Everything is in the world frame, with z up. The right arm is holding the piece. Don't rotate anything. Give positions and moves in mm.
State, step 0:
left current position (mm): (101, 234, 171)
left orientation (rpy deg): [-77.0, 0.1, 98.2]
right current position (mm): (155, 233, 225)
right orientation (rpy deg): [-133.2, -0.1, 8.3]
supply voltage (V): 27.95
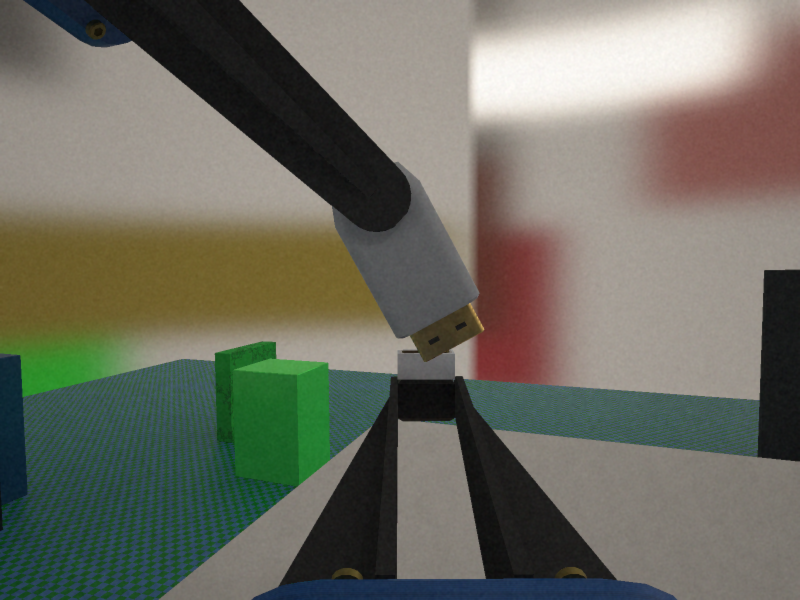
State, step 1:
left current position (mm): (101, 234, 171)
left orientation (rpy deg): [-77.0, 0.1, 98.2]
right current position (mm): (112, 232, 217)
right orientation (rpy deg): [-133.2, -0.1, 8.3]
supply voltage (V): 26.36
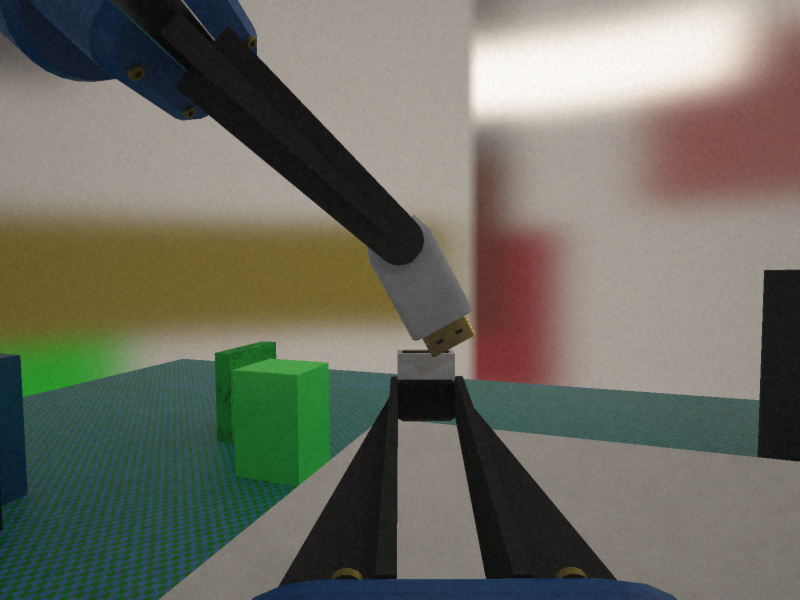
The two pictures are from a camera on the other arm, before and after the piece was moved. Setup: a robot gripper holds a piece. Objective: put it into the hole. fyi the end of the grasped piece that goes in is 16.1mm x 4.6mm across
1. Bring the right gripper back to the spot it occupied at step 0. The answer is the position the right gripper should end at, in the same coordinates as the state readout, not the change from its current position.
(155, 233, 225)
